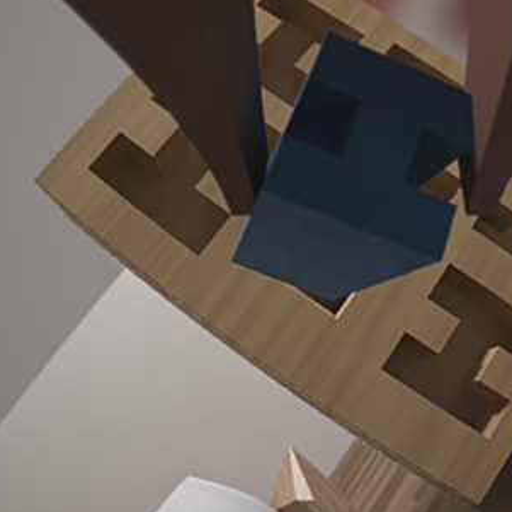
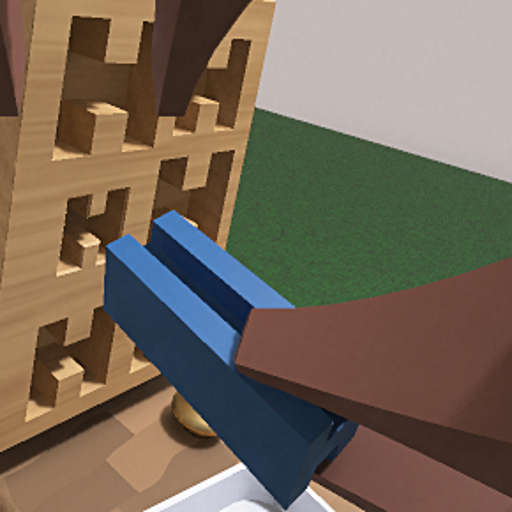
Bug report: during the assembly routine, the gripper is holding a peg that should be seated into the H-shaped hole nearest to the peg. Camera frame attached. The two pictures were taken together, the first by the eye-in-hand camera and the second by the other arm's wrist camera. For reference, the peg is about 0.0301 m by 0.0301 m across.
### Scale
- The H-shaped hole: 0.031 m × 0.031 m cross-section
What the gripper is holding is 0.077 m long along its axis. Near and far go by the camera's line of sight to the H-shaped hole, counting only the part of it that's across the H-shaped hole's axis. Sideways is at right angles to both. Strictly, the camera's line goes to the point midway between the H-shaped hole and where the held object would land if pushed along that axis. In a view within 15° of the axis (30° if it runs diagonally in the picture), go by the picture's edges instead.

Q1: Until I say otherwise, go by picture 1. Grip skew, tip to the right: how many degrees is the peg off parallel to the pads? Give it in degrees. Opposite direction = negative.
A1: -16
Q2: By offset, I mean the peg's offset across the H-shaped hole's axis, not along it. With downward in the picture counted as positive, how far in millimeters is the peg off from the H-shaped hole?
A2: +3.5 mm
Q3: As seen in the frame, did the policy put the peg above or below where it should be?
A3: Below
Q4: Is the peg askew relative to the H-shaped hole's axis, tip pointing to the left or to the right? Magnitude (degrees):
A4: Left, 8°
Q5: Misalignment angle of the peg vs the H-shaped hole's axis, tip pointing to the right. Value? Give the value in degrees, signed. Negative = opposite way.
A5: -8
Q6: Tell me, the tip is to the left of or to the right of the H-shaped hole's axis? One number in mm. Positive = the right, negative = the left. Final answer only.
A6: -9.0
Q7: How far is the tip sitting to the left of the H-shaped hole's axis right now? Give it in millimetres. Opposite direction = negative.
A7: 9.0
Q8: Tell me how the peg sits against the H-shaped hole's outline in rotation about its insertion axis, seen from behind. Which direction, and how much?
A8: Counterclockwise, 17 degrees
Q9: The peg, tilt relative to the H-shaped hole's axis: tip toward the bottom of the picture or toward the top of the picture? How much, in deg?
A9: Up, 6°
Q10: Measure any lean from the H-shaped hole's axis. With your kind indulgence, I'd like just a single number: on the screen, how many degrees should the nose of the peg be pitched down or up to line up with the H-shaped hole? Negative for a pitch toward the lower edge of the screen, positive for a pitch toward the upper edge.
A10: -6°
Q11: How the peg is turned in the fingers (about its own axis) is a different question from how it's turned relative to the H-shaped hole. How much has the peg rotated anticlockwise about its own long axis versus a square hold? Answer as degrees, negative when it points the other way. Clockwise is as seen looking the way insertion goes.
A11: -18
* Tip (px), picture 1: [300, 231]
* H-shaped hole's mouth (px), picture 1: [324, 251]
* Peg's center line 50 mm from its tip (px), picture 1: [342, 185]
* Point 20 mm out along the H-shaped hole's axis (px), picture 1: [328, 233]
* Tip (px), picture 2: [138, 259]
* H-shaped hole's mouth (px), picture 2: [94, 230]
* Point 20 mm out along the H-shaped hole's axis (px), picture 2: [128, 252]
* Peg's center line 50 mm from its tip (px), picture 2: [250, 364]
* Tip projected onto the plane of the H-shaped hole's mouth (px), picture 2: [81, 220]
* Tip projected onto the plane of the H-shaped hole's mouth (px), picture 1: [296, 260]
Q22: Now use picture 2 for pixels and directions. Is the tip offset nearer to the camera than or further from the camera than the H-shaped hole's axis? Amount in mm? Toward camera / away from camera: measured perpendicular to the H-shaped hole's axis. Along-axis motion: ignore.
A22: Nearer, 9.6 mm
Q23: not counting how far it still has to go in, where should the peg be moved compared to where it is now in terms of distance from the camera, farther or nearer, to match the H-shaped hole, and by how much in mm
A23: farther, 9.6 mm
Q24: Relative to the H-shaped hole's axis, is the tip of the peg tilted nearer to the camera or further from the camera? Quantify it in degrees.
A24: Nearer, 6°
